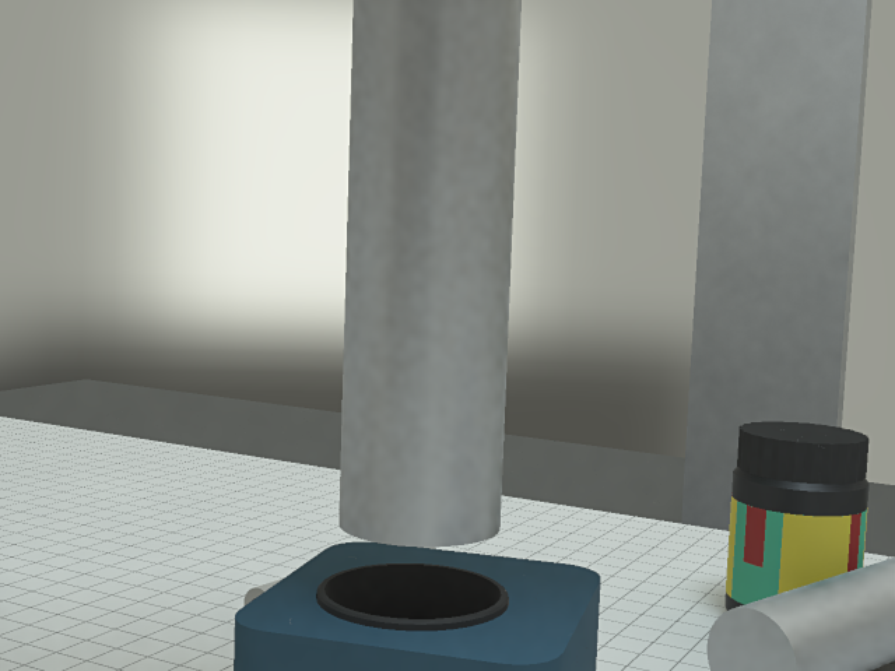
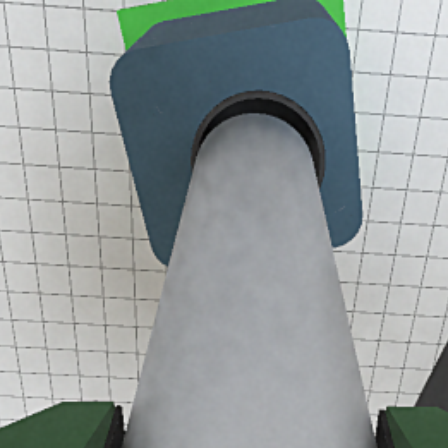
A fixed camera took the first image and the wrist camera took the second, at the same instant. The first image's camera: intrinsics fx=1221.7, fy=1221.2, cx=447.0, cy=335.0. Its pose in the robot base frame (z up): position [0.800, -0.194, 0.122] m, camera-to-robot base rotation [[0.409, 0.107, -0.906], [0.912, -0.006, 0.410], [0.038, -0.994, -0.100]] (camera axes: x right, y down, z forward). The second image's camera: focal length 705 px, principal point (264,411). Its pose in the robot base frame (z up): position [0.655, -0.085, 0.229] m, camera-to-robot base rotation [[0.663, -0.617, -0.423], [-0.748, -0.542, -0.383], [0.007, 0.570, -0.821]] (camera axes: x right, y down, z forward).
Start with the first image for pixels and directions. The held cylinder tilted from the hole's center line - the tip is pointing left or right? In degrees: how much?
0 degrees
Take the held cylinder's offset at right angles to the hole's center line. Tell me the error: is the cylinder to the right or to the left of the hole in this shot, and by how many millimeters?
To the right, 0.7 millimeters
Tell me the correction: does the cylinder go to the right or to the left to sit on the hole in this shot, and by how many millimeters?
To the left, 0.7 millimeters
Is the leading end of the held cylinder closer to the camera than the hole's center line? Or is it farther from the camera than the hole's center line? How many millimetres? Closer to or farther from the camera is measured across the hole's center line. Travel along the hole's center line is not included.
farther, 0.6 mm
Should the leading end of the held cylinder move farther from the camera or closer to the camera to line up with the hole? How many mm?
closer, 0.6 mm
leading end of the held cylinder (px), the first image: (419,525)
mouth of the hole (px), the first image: (413,589)
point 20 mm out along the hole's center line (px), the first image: (417,471)
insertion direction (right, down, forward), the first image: [-0.04, 0.99, 0.10]
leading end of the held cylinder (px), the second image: (254,176)
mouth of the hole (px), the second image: (258,164)
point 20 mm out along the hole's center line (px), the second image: (258,191)
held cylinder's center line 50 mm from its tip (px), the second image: (252,268)
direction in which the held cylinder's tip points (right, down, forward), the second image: [-0.01, -0.57, 0.82]
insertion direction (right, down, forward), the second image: [-0.01, -0.57, 0.82]
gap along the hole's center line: 10.8 mm
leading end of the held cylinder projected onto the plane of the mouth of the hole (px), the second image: (254,163)
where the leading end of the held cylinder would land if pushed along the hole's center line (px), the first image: (417,588)
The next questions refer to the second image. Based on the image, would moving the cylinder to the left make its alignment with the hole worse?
Yes
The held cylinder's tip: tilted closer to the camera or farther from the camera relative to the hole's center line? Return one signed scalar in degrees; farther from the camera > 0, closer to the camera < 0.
0
